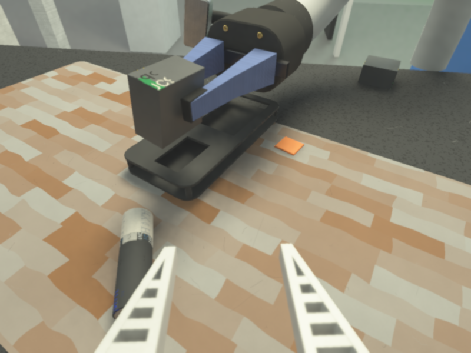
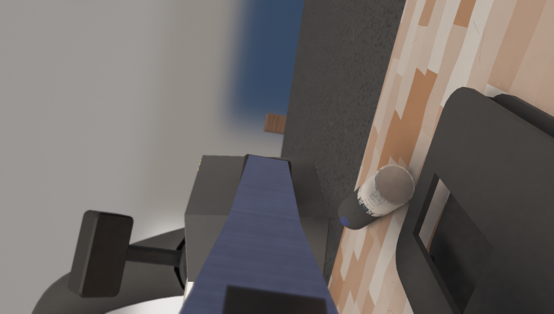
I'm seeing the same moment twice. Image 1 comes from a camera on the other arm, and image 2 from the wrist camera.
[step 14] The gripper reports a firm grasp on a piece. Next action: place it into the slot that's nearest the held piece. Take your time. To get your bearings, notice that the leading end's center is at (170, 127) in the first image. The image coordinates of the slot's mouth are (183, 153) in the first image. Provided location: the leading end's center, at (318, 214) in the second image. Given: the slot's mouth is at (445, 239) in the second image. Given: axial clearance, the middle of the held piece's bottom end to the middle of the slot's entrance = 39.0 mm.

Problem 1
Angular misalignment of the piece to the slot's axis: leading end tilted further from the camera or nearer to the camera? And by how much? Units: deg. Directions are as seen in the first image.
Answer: 4° further
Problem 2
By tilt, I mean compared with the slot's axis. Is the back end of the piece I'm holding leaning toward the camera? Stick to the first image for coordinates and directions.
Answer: Yes.
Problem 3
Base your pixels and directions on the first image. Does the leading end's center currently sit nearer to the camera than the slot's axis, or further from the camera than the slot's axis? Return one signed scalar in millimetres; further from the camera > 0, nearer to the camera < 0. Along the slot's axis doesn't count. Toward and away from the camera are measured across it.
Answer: -18.7
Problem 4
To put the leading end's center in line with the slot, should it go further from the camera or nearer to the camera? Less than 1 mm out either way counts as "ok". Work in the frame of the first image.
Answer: Further
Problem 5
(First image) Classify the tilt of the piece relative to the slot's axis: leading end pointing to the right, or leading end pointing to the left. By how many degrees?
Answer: 6° left
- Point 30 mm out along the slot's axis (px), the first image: (179, 123)
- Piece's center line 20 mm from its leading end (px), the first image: (169, 104)
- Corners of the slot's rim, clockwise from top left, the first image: (153, 160), (187, 136), (210, 145), (177, 172)
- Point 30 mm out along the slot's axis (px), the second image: (356, 227)
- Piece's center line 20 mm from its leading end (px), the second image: (263, 213)
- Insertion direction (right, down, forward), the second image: [0.98, 0.15, 0.09]
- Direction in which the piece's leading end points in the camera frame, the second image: [1.00, 0.03, 0.06]
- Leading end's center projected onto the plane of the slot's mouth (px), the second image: (419, 229)
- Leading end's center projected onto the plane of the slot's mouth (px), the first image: (176, 167)
